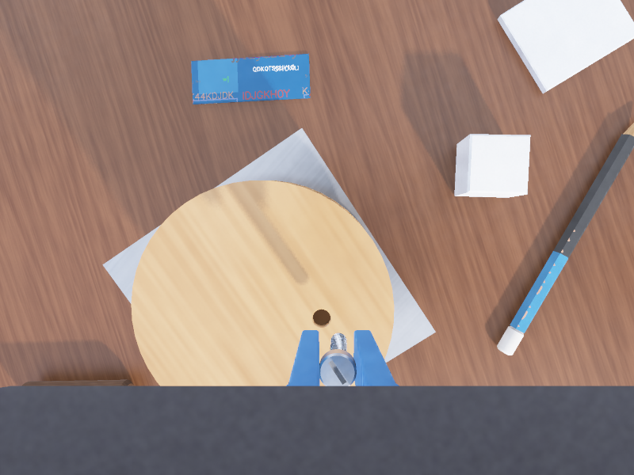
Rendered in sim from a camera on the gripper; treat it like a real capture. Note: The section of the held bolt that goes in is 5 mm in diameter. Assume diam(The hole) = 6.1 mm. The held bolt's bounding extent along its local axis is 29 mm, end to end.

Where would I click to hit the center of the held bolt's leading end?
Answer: (338, 340)

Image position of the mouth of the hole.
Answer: (321, 318)

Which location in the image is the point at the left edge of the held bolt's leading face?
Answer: (331, 340)

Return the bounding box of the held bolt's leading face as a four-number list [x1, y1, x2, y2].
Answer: [331, 332, 346, 347]

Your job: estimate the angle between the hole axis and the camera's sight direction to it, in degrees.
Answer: 17

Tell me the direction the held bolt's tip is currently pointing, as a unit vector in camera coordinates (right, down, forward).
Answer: [0.06, -0.05, 1.00]

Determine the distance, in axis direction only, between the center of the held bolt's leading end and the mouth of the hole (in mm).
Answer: 12.4

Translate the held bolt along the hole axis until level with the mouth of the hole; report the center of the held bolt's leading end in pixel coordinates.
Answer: (338, 327)

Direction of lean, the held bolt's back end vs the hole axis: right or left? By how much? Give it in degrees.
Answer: 2 deg left

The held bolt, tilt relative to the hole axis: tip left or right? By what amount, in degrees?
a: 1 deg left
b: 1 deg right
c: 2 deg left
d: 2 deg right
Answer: d

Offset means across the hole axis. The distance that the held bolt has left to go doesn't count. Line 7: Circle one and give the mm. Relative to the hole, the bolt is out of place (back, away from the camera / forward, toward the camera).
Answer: Back, away from the camera, 3.3 mm

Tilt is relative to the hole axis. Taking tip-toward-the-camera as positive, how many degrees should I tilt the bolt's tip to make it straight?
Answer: 4 degrees
